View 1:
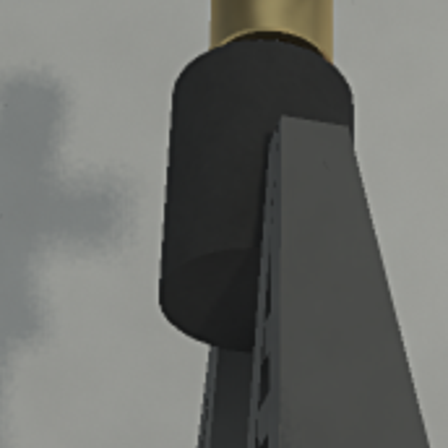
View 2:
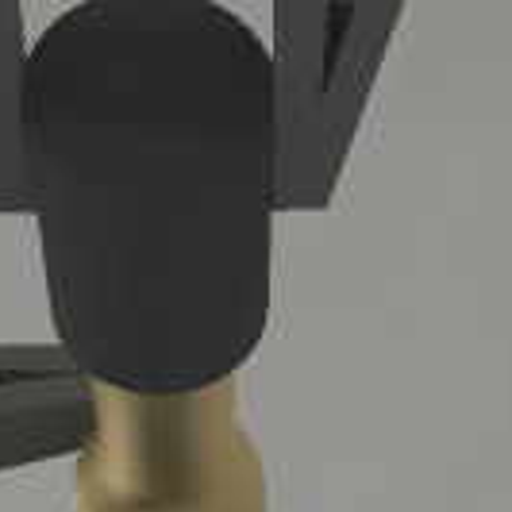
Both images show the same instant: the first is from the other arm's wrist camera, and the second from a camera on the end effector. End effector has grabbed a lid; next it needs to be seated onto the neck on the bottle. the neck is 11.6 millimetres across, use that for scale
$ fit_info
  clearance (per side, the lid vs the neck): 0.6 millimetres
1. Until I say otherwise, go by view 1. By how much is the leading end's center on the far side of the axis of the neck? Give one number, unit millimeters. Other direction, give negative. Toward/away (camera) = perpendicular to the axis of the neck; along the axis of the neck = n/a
0
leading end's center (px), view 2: (159, 304)
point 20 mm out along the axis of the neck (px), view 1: (266, 254)
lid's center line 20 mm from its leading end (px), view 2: (149, 106)

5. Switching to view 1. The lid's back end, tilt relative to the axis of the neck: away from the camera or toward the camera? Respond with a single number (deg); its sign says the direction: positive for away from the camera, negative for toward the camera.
0
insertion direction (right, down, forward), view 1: [-0.01, -0.90, 0.43]
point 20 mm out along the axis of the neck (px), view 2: (149, 137)
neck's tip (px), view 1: (270, 74)
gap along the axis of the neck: 3 mm
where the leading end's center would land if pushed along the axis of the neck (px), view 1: (264, 73)
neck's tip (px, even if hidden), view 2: (160, 327)
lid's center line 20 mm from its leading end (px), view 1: (257, 287)
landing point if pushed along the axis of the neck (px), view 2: (161, 333)
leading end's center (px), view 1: (263, 102)
